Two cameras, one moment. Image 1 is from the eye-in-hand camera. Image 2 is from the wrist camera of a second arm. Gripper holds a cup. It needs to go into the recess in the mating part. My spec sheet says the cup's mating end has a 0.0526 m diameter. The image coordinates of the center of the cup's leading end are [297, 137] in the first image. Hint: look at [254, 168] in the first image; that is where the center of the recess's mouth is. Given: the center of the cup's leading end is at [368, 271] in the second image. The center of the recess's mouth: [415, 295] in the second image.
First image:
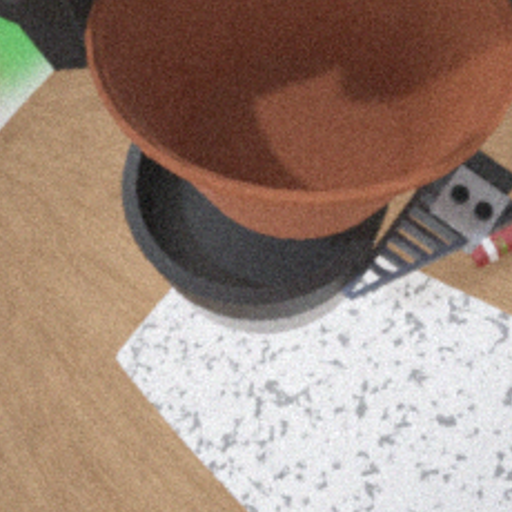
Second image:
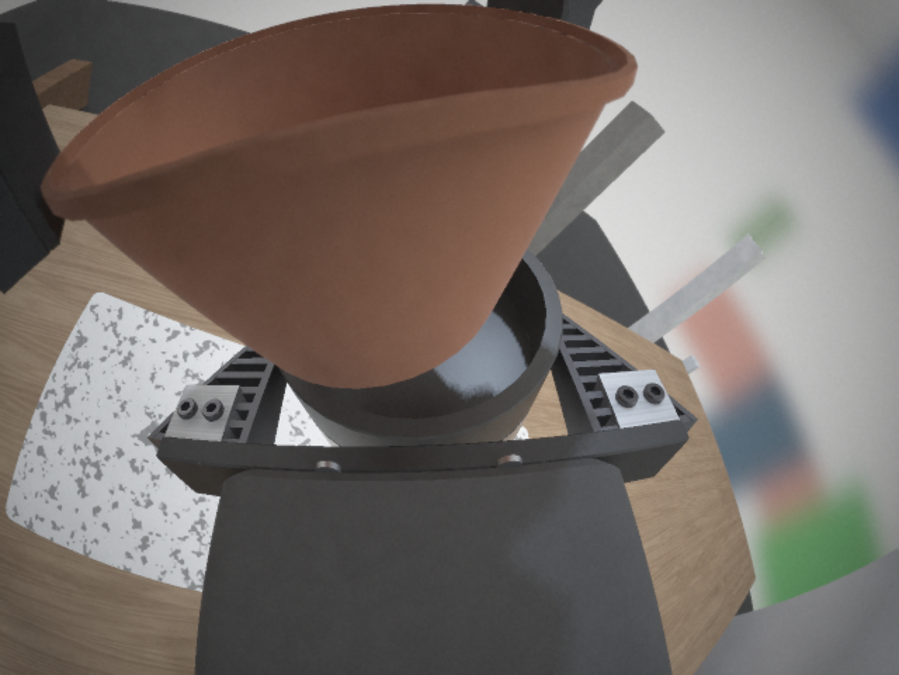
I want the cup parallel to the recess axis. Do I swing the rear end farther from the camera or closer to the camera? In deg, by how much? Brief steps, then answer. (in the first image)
If it were straight, the cup would be seen about 30° from end-on
It's seen about 31° from end-on
Its rear end leans 31 - 30 = 1° farther from the camera, so its leading end points closer to the camera
So: 1° closer
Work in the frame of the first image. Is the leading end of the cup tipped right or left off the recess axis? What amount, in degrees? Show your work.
Leading end at [297, 137]
30 mm back along its center line: [303, 59]
If it were straight, that would be at [296, 60]
The difference has a component of 7.1 px right
At about 5.13 px/mm, that's 7.1 / 5.13 = 1.4 mm
Its rear end leans asin(1.4 / 30) = 3° that way, so its leading end points left
So: 3° left
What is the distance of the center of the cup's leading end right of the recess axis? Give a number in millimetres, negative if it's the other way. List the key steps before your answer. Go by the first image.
Leading end at [297, 137], recess at [254, 168]
Gap along the axis ≈ 16.0 mm
Pushed straight in, it lands at [298, 167]
Its miss has a component of 43.9 px right
Scale that way ≈ 3.72 px/mm
Offset = 43.9 / 3.72 = 11.8 mm
So: 11.8
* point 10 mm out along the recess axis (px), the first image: [250, 151]
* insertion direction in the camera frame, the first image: [-0.01, 0.33, 0.95]
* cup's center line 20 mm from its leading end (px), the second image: [350, 189]
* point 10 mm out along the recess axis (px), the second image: [413, 265]
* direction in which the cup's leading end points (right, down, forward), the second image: [0.00, 0.56, 0.83]
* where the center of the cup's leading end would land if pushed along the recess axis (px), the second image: [377, 320]
